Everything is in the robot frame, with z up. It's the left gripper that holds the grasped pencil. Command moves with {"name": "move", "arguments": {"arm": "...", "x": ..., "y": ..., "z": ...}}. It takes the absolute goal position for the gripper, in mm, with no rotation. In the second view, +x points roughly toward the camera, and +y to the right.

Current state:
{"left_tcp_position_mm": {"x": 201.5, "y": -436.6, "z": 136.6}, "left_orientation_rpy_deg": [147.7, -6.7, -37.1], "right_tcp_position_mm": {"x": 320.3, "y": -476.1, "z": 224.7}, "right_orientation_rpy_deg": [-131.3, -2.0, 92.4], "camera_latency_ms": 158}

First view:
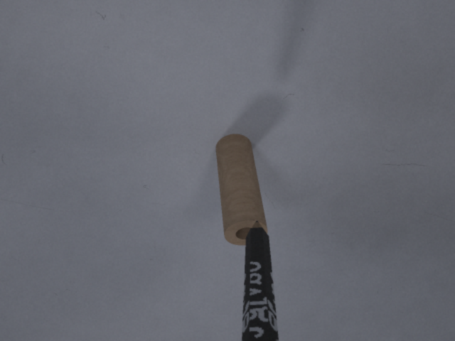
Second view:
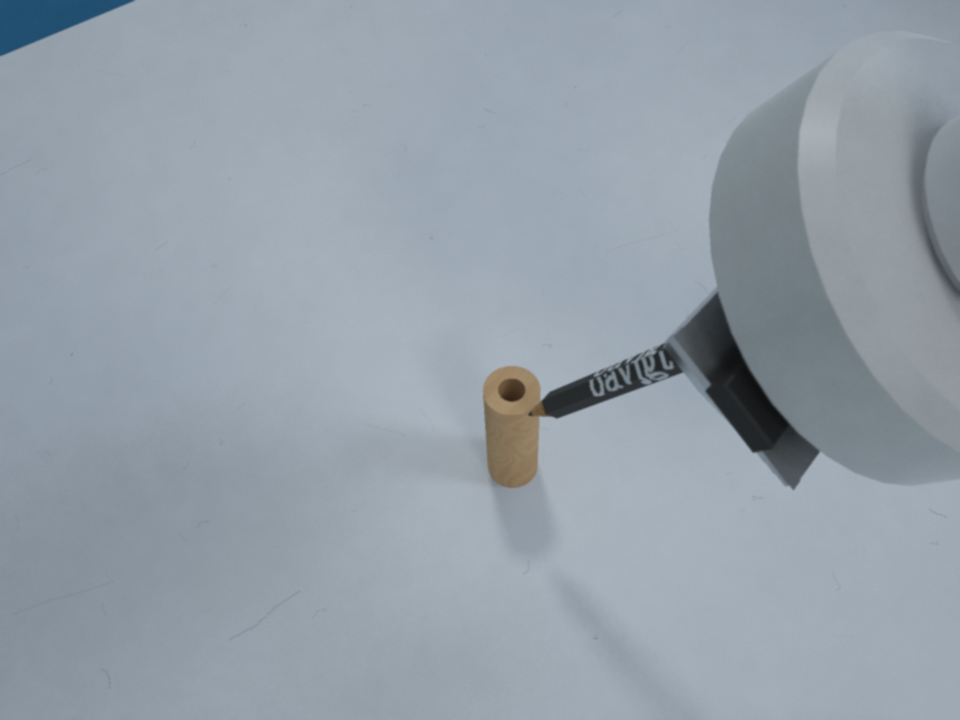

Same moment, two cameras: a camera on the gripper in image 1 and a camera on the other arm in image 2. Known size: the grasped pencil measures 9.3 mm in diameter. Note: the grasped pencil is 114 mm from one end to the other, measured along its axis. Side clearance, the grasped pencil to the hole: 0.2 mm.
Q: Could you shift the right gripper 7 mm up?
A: {"name": "move", "arguments": {"arm": "right", "x": 320.3, "y": -476.1, "z": 231.7}}
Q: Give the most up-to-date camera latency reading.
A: 158 ms
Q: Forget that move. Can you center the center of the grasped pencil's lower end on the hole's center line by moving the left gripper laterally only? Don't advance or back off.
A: {"name": "move", "arguments": {"arm": "left", "x": 190.4, "y": -443.0, "z": 136.6}}
